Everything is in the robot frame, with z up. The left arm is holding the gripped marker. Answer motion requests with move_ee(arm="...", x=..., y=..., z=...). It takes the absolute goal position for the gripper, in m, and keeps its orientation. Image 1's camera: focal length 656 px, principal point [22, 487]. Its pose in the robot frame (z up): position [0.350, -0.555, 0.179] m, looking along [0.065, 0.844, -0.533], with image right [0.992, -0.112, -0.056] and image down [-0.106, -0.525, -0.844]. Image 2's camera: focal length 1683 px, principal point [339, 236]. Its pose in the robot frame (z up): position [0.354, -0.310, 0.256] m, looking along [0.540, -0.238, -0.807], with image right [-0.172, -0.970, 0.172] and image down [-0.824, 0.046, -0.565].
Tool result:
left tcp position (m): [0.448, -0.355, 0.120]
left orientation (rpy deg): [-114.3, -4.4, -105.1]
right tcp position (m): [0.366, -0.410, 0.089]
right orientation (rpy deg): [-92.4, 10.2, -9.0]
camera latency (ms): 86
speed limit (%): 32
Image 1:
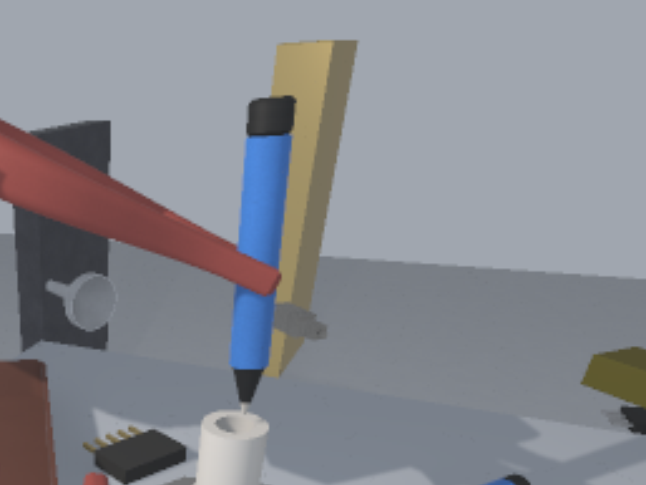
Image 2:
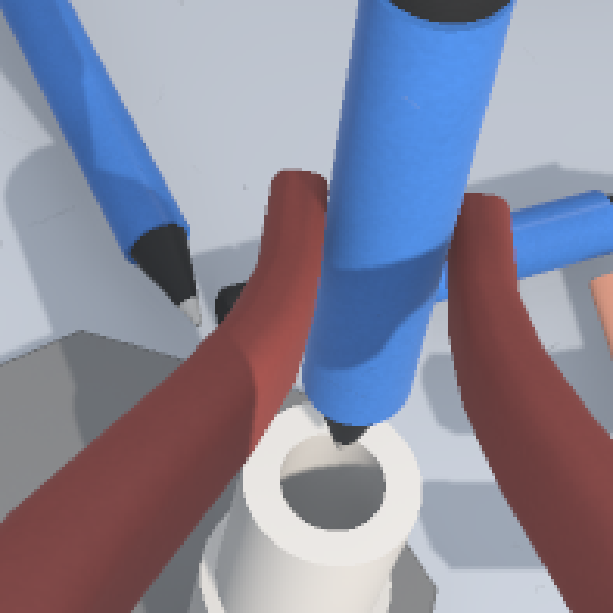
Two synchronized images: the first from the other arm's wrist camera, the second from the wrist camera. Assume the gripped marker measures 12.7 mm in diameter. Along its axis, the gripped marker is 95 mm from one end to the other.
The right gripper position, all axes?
[0.366, -0.410, 0.089]
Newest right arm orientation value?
[-92.4, 10.2, -9.0]
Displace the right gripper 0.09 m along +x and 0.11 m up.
move_ee(arm="right", x=0.456, y=-0.410, z=0.199)
